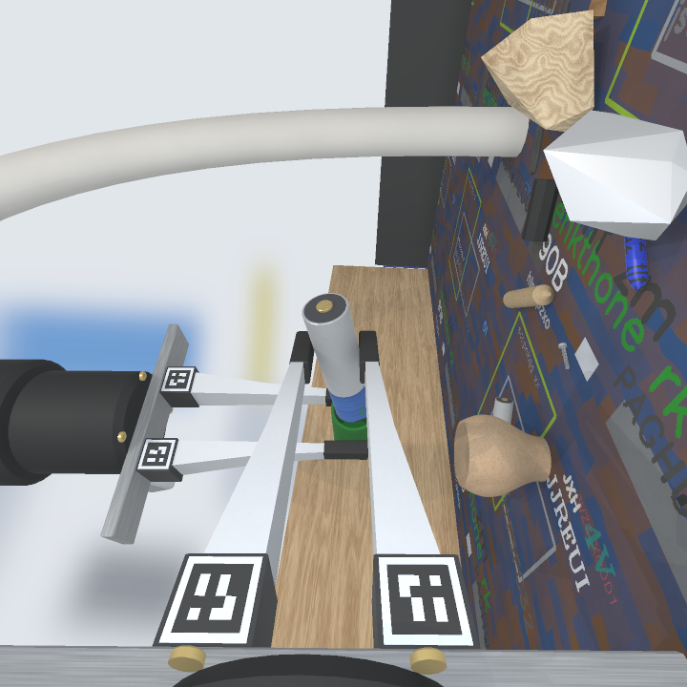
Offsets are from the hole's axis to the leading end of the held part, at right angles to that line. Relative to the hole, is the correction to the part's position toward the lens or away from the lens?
Away from the lens
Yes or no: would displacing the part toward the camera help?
No
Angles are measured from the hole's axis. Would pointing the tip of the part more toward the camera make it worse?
Yes
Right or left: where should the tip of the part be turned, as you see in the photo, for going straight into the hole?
left
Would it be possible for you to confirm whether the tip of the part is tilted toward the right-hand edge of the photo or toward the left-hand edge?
It is tilted toward the right-hand edge.
